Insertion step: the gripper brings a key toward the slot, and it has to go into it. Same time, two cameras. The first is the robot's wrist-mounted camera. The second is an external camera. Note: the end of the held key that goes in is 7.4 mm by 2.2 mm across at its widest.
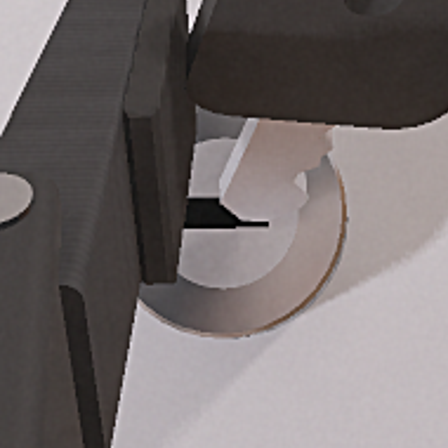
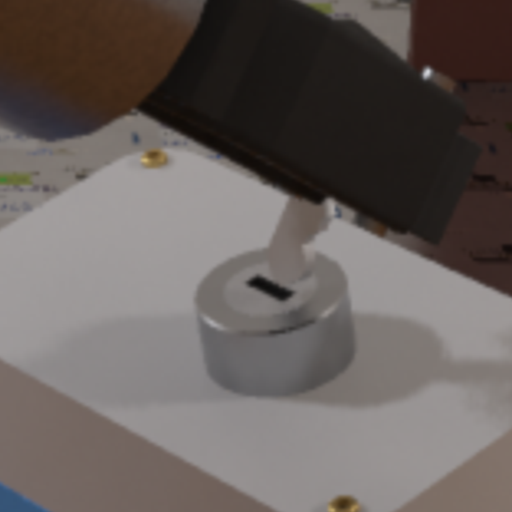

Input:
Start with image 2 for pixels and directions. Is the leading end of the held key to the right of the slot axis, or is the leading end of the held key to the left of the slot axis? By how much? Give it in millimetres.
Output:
right, 1.7 mm
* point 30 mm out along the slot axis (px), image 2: [241, 105]
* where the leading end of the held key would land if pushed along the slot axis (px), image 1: [255, 212]
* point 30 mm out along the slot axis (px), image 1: [186, 177]
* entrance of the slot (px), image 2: [270, 288]
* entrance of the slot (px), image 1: [224, 212]

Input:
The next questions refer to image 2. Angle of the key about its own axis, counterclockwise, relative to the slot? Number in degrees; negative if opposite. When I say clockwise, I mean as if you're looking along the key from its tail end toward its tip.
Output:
0
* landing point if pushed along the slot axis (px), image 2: [283, 295]
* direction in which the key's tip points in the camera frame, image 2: [-0.33, 0.88, 0.33]

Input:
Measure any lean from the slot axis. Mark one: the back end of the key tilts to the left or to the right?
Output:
right

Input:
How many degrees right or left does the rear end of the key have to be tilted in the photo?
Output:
28° left.
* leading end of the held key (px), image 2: [281, 281]
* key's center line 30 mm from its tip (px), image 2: [357, 103]
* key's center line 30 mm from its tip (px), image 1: [351, 20]
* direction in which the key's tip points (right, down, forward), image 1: [-0.29, 0.57, 0.77]
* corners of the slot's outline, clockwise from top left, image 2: [243, 283], [258, 274], [297, 293], [282, 302]
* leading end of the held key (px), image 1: [253, 210]
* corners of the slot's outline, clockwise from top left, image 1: [179, 197], [268, 195], [269, 227], [179, 229]

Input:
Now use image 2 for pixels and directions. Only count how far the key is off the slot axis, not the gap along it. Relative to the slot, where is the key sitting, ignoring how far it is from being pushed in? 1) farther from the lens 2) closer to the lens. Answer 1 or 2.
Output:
2

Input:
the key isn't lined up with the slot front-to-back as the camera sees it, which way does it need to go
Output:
back, away from the camera
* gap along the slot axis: 2.3 mm
